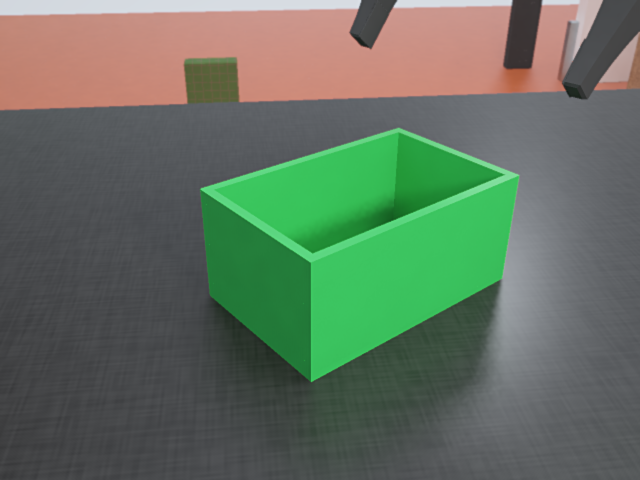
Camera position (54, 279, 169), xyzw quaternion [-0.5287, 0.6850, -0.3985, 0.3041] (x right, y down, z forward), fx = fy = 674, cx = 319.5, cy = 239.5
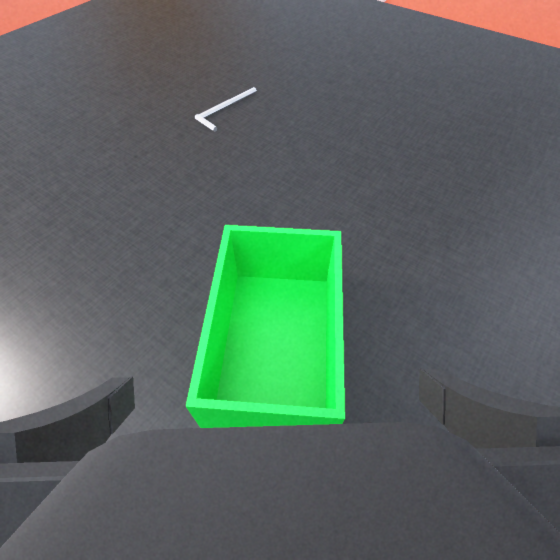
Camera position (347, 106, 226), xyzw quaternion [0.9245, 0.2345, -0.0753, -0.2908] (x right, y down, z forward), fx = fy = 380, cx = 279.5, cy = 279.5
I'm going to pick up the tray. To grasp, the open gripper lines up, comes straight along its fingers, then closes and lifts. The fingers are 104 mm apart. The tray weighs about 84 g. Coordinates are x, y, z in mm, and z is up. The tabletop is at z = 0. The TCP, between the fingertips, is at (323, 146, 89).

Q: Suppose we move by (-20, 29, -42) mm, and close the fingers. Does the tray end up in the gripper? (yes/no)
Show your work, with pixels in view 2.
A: Open fingertips: (167, 350) and (372, 345)
Their height above the table: 47 mm
Way in: clear.
The fingers overlap it by 11 mm from their tips.
Width at the pads: 73 mm
Once gripped, the pads press on it about 5° from head-on.
Weight: about 84 g
Center of mass: (275, 332)
The pads can hold that.
Answer: yes

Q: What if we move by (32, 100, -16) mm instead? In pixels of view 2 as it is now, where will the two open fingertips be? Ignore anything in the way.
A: (325, 261) and (528, 257)

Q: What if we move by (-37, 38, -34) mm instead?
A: (149, 314) and (350, 309)

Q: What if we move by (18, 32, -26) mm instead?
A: (231, 367) and (461, 361)

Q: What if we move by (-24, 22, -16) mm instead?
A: (136, 336) and (370, 329)

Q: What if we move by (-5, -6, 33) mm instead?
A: (69, 365) and (428, 355)

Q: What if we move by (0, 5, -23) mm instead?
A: (160, 399) and (406, 392)

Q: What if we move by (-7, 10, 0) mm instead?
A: (137, 362) and (409, 354)
